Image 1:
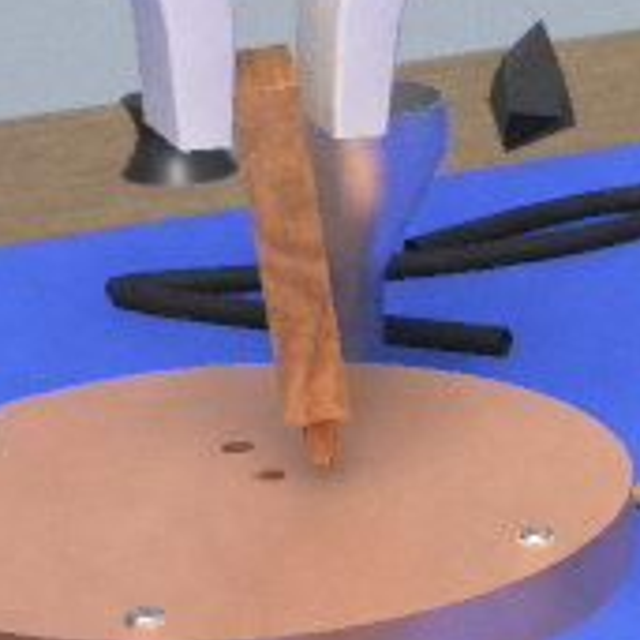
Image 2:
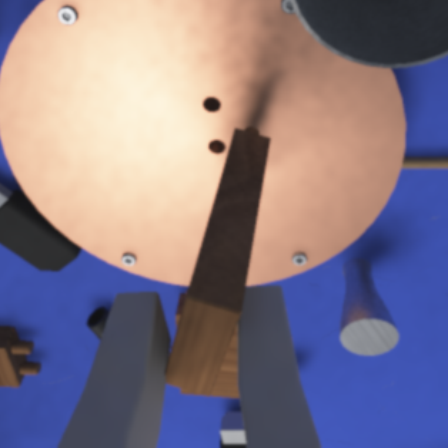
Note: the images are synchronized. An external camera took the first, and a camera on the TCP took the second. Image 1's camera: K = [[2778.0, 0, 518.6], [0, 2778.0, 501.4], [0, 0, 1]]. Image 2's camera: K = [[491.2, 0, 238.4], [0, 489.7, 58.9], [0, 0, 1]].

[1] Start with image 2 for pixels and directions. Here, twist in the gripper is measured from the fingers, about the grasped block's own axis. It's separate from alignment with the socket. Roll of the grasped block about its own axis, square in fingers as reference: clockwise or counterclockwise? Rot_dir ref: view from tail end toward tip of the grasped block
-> clockwise

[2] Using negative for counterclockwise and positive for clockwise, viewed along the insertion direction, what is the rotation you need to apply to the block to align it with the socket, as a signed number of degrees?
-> -17.7°
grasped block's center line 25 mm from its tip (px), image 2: [232, 207]
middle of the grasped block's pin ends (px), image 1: [320, 441]
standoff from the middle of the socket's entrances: 0.4 cm
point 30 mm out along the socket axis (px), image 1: [241, 295]
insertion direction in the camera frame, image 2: [0.06, -0.45, 0.89]
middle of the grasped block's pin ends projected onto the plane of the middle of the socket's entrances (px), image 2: [246, 144]

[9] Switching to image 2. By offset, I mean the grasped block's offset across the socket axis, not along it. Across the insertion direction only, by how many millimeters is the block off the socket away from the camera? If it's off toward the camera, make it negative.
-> +6 mm

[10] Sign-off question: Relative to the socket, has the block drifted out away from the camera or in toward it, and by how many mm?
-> Out away from the camera, 6 mm

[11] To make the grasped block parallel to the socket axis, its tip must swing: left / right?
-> left

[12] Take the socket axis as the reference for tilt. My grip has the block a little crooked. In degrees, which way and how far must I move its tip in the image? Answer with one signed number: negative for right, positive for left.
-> 5.3°
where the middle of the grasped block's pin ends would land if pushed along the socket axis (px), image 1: [322, 464]
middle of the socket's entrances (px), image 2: [214, 126]
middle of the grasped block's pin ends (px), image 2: [245, 152]
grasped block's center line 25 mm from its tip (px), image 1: [298, 304]
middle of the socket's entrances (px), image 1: [253, 461]

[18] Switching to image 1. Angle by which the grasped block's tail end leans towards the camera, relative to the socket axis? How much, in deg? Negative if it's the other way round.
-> 1.2
